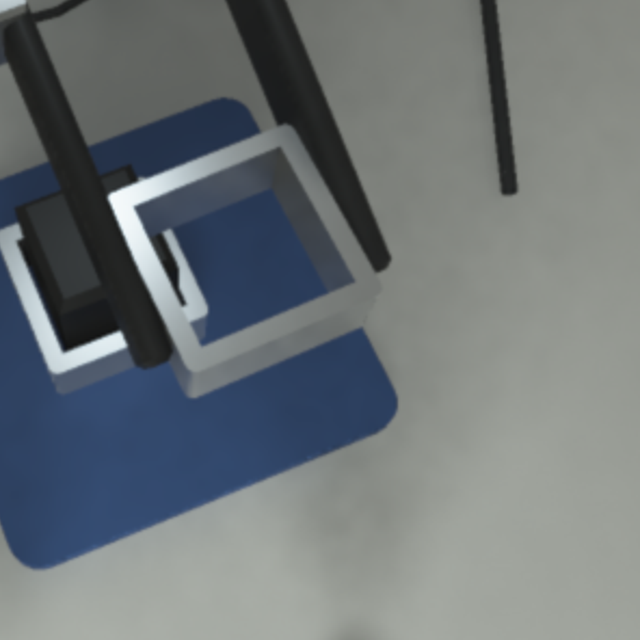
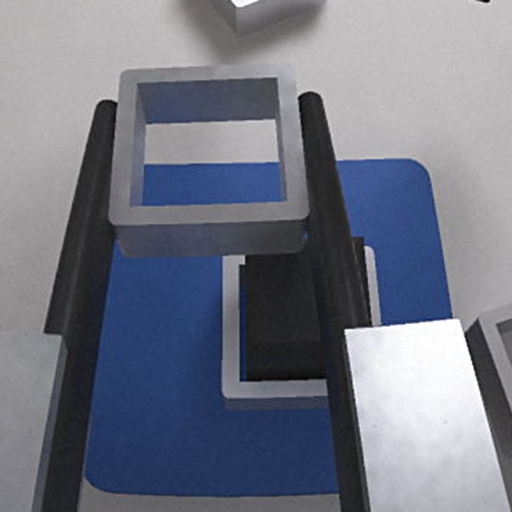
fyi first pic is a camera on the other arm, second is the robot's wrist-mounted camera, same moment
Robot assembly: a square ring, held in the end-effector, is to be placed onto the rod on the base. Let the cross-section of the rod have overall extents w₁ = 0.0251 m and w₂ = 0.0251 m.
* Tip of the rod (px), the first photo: (95,233)
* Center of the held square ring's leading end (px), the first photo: (235,278)
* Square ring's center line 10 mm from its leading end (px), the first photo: (240,255)
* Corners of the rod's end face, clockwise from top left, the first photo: (25,207), (125,170), (166,259), (64,299)
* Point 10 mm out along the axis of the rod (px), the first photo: (91,208)
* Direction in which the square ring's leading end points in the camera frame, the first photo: [0.03, 0.30, 0.95]
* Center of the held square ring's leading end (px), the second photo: (211,177)
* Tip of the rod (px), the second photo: (308,290)
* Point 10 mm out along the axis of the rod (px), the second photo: (312,271)
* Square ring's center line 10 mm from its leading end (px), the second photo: (208,151)
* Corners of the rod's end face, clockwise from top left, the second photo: (254,244), (356,241), (365,338), (256,342)
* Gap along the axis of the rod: 8 mm
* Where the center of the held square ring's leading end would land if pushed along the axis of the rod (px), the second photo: (213,195)
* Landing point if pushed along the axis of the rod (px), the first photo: (232,295)
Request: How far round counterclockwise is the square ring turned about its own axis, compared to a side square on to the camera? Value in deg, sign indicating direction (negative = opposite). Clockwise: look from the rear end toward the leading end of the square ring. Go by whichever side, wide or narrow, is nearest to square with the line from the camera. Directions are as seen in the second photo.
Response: -4
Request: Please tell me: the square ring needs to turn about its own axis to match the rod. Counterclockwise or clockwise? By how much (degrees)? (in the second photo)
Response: 1 deg clockwise
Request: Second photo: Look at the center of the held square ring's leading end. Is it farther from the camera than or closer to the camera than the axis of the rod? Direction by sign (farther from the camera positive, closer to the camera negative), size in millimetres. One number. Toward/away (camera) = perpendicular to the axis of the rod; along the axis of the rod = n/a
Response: +21
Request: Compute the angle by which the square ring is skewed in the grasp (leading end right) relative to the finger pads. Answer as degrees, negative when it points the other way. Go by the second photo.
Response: 0
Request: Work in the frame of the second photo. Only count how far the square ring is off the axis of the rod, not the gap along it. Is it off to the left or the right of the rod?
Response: left
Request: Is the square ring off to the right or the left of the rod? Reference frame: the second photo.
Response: It's off to the left.
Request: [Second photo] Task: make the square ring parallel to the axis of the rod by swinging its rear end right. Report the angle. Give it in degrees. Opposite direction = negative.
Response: 0
